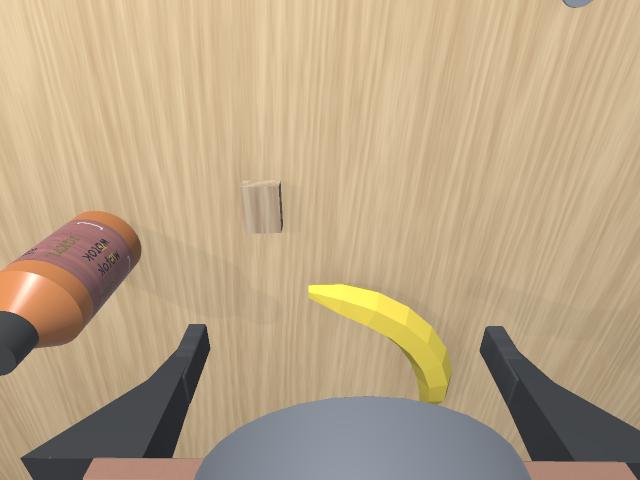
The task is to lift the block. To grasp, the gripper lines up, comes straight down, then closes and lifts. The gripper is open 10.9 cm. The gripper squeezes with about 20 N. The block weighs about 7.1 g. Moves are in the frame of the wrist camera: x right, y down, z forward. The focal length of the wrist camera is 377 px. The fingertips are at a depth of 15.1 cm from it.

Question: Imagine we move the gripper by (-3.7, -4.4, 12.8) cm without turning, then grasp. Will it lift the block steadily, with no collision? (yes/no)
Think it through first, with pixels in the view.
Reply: Open fingertips: (210, 233) and (357, 234)
Their height above the table: 0.4 cm
Way in: clear.
The fingers overlap it by 0.9 cm from their tips.
They meet a corner or a slope.
That's too steep for friction to hold.
Answer: no

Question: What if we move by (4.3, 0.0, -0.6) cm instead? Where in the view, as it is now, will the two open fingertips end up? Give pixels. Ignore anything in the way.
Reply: (317, 340) and (602, 342)

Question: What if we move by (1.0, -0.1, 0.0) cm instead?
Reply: (234, 333) and (507, 335)

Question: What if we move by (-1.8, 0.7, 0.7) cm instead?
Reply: (170, 348) and (430, 350)

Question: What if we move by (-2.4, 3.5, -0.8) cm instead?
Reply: (138, 435) and (427, 438)

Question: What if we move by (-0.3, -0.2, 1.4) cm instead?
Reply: (211, 323) and (460, 325)

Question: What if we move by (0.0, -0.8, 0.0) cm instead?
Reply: (208, 316) and (481, 318)

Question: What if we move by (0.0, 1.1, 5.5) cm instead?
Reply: (238, 330) and (438, 331)

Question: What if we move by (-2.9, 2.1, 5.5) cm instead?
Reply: (184, 349) and (384, 350)
